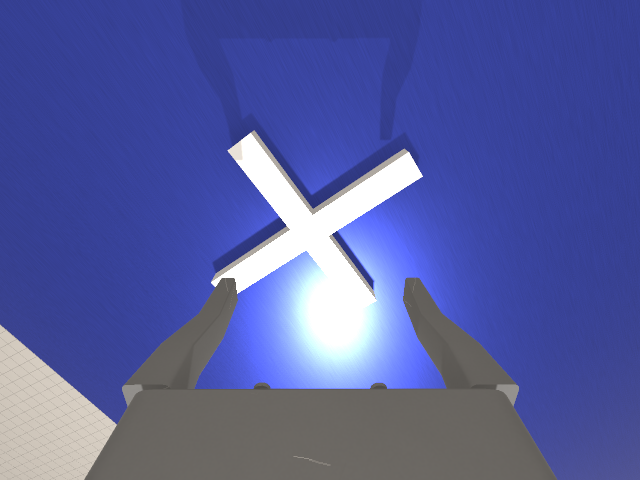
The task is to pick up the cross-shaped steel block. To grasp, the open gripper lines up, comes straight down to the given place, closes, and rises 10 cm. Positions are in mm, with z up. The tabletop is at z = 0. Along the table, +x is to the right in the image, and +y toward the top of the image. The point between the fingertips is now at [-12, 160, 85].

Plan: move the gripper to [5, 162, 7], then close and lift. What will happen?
A finger hits the cross-shaped steel block on the way in.

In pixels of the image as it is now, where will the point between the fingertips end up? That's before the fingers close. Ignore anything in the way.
[343, 227]

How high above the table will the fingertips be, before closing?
7 mm

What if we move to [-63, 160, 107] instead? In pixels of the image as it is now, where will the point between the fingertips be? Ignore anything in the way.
[205, 317]

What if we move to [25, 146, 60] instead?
[382, 286]

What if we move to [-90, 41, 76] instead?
[203, 431]

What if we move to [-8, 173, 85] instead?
[326, 268]

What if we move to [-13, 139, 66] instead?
[317, 302]

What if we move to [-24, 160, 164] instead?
[279, 436]
